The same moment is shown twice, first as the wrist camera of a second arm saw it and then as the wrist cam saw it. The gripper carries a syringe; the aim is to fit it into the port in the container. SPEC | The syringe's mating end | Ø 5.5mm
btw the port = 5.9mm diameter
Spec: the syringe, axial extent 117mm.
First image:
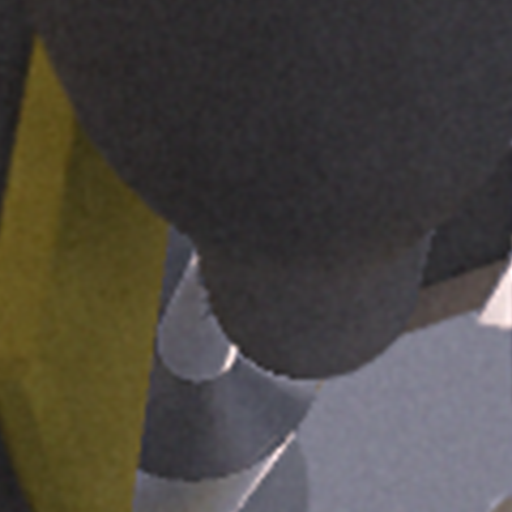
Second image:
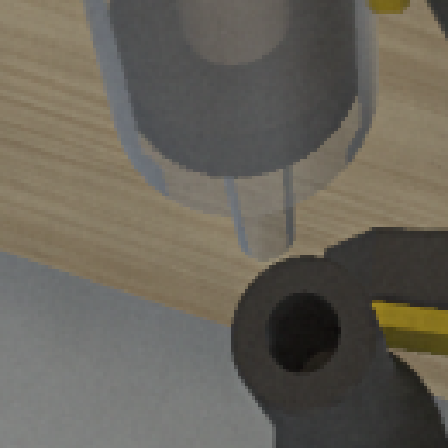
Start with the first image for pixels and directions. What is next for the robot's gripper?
Tilt the syringe's back end 7.7° right and 3.1° up in the image, pivoting on its tip. Shift the syringe 5 mm right and 2 mm down in the image. Then slide it straight in.
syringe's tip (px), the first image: (231,261)
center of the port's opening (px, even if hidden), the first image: (314,273)
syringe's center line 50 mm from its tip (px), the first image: (167,414)
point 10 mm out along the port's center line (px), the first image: (315,304)
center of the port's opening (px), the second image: (303,332)
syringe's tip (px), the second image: (266,231)
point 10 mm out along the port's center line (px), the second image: (287,302)
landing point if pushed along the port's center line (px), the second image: (281,262)
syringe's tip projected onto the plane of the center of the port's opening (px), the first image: (224,228)
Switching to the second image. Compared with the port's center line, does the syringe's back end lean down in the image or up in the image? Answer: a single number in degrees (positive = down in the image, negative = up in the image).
-7.3
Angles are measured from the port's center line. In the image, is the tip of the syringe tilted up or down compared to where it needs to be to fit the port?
down
